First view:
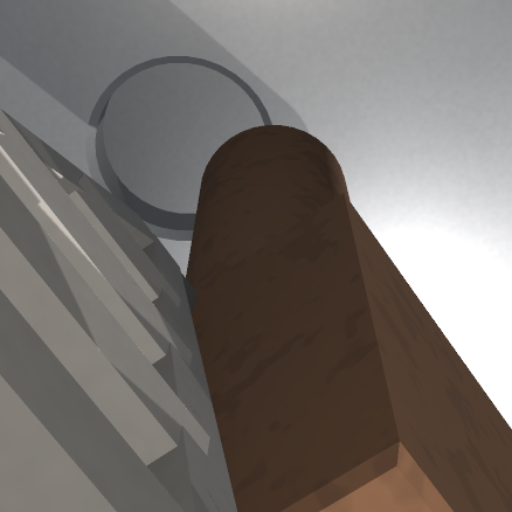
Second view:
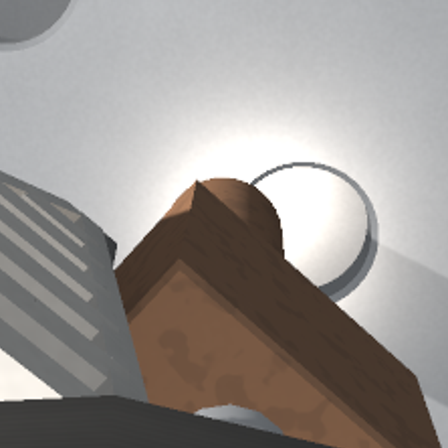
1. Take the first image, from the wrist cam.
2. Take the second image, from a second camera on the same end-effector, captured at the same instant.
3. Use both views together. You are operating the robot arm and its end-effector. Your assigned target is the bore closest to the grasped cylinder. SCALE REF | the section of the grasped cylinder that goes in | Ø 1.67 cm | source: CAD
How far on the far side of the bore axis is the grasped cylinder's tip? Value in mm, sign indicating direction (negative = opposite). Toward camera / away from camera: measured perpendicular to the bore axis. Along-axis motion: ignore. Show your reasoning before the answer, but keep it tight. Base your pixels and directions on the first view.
The first view: tip at (273, 192), bore at (181, 151)
The second view: tip at (223, 233), bore at (301, 237)
Let g be the gap along the axis, d the offset away from the first view's camera, and s the offset to the right in the first view
s ≈ 11.2 mm
In the first view it looks 1.3 mm out along the axis: 0.28 g + 0.95 d - 0.15 s = 1.3
In the second view it looks -2.8 mm out along the axis: 0.27 g - 0.95 d - 0.13 s = -2.8
Solving: g = 3.0 mm, d = 2.3 mm
Answer: 2.3

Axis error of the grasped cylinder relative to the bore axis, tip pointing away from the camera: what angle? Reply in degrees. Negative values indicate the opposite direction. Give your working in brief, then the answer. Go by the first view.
If it were straight, the grasped cylinder would be seen about 18° from end-on
It's seen about 19° from end-on
Its rear end leans 19 - 18 = 1° away from the camera, so its tip points toward the camera
Answer: -1

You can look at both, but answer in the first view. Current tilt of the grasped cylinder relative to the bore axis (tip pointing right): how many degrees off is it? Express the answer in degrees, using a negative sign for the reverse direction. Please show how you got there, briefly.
Tip at (273, 192)
50 mm back along its center line: (281, 414)
If it were straight, that would be at (273, 402)
The difference has a component of 9.6 px right
At about 13.86 px/mm, that's 9.6 / 13.86 = 0.7 mm
Its rear end leans asin(0.7 / 50) = 1° that way, so its tip points left
Answer: -1

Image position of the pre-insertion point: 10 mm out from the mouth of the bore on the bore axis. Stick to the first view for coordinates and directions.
(173, 176)

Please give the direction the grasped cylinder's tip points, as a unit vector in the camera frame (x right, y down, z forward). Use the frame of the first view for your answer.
[-0.03, -0.39, 0.92]

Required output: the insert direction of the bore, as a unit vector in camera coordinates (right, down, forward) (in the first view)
[-0.02, -0.37, 0.93]

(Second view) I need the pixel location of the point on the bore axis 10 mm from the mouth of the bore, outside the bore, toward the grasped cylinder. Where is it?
(305, 257)

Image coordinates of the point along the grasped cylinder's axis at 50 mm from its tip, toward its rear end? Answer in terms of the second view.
(211, 354)

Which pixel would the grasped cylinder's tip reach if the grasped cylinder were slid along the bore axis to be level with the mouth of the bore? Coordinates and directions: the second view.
(223, 227)

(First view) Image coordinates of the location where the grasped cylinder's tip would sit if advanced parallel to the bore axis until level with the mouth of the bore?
(273, 184)
